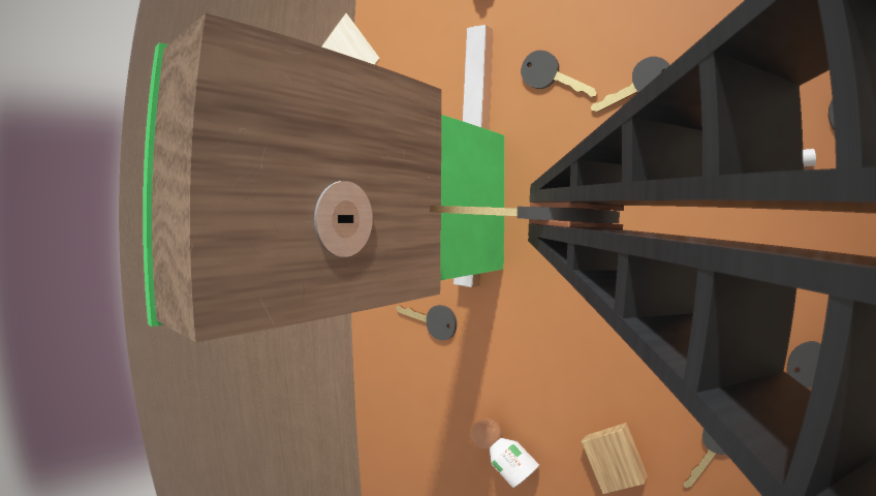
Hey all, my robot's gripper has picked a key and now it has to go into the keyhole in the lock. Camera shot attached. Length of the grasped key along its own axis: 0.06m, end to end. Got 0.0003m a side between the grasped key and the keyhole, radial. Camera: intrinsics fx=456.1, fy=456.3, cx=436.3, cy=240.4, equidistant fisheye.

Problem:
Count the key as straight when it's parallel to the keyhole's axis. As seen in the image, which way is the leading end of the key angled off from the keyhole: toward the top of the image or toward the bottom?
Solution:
top

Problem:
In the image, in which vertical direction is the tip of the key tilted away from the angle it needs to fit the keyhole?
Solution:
Up

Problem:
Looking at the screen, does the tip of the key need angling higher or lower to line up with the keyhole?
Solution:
Lower

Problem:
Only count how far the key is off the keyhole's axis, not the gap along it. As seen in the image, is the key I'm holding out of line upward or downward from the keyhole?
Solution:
upward

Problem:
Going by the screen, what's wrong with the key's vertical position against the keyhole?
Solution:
It's high

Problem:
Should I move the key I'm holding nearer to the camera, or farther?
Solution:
I should move it nearer.
